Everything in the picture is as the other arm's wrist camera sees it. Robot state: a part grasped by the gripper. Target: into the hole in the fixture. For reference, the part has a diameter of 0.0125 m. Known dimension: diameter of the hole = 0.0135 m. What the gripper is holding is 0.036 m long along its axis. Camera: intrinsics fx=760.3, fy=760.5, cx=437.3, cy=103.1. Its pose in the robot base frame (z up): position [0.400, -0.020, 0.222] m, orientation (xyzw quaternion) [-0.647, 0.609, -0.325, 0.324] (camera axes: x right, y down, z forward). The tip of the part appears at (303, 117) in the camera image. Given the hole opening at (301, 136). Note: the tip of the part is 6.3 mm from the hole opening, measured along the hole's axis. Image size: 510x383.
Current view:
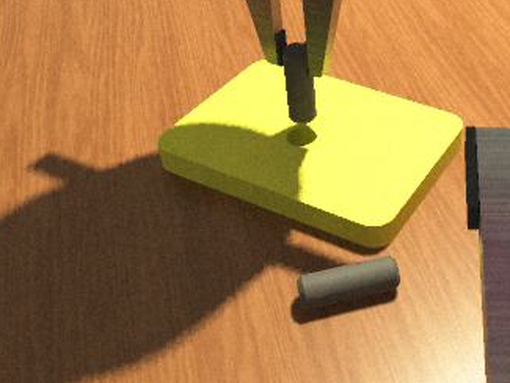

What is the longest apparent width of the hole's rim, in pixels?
31 px
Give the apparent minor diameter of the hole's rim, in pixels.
18 px
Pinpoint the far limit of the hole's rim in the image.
(300, 127)
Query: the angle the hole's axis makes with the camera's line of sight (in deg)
53 deg
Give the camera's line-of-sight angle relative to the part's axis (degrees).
54 deg
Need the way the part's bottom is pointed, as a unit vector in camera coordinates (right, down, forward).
[-0.03, 0.82, 0.58]
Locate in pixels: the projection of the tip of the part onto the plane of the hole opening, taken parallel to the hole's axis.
(304, 129)
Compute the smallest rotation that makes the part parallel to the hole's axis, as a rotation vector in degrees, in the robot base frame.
[0, 0, 0]
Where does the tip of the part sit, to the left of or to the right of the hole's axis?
Right
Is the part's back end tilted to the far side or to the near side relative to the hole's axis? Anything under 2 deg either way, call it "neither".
neither
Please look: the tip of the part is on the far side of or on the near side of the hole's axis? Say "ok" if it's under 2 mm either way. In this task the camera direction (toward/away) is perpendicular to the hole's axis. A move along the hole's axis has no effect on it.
Far side
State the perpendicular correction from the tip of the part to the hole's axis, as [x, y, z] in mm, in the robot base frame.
[-5.7, 0.1, 0.0]
